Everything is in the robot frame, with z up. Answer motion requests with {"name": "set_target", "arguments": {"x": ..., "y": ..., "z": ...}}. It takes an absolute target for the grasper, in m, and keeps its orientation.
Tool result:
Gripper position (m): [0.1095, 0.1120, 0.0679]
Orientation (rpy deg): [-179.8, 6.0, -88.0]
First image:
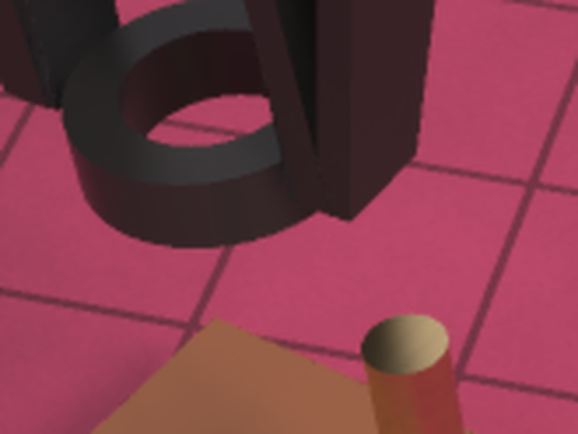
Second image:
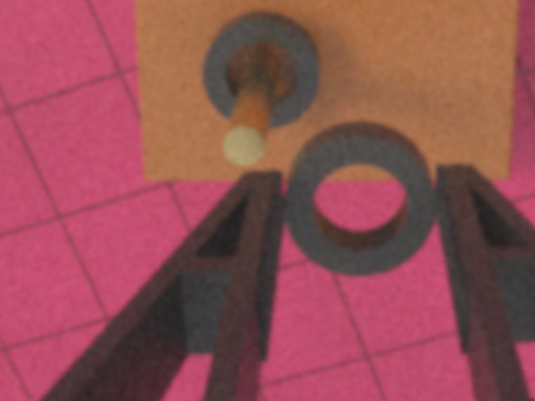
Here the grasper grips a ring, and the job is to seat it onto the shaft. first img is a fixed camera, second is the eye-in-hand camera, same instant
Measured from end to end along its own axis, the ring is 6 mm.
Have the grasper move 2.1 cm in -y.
{"name": "set_target", "arguments": {"x": 0.1095, "y": 0.0910, "z": 0.0679}}
